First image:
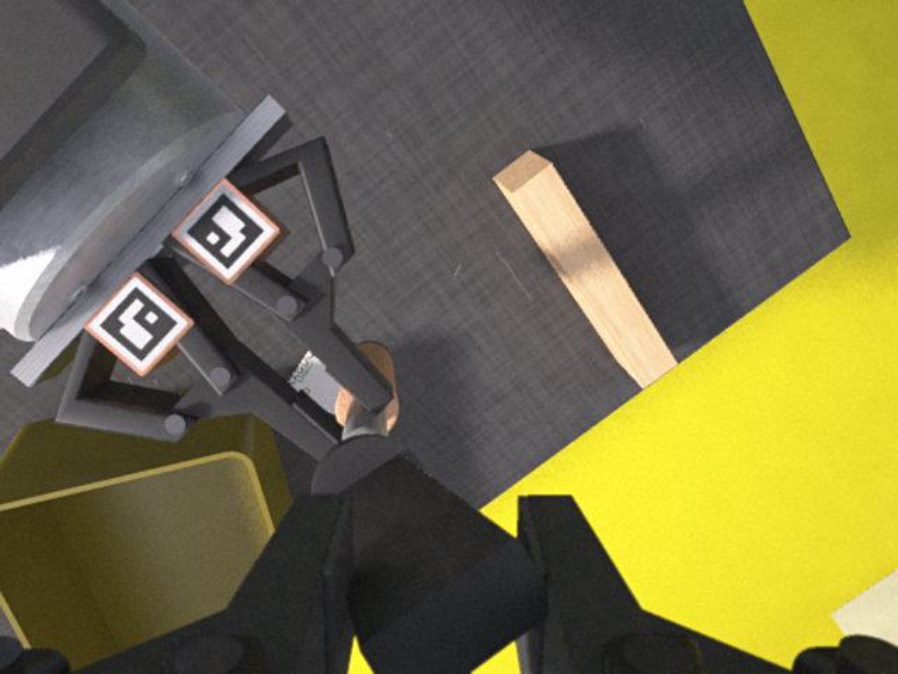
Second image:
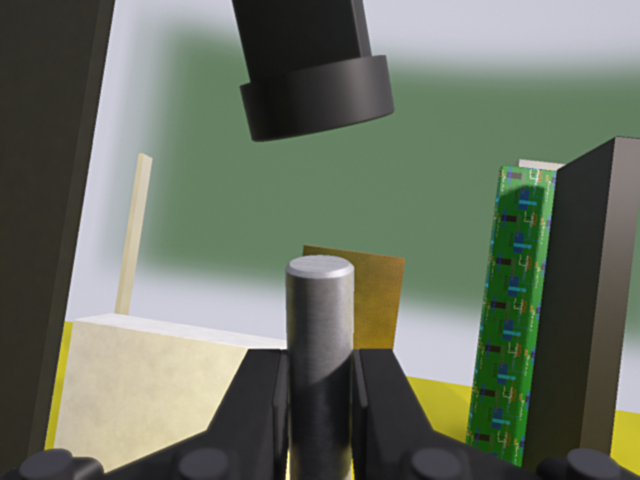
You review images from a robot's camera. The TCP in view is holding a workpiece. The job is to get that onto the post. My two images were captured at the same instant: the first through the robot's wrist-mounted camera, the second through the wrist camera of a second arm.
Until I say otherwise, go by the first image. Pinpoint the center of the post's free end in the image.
[364, 451]

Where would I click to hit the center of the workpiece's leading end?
[367, 489]

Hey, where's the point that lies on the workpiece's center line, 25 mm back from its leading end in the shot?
[383, 512]

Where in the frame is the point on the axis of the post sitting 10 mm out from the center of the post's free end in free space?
[363, 464]

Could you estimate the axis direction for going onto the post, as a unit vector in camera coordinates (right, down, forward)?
[-0.10, -0.11, 0.99]

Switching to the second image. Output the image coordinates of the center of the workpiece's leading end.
[323, 126]

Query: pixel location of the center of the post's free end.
[319, 263]

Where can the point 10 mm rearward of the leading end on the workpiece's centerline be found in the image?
[309, 57]

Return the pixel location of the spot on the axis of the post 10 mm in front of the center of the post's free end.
[319, 199]

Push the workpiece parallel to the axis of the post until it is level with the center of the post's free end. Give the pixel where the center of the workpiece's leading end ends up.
[323, 259]

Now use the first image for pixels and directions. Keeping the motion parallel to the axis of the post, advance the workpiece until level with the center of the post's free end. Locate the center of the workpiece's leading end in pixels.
[368, 459]

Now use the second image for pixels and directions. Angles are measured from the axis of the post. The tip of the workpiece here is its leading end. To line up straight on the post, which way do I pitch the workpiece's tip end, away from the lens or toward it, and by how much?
Toward the lens, 2°

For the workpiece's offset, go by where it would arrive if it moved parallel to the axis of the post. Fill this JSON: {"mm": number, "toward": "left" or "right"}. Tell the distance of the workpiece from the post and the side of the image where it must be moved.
{"mm": 1, "toward": "left"}

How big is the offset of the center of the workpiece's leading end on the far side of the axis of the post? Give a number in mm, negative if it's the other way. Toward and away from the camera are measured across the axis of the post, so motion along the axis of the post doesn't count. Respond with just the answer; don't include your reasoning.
2

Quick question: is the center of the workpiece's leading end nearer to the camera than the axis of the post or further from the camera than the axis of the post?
Further

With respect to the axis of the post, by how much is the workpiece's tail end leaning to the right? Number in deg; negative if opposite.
-11
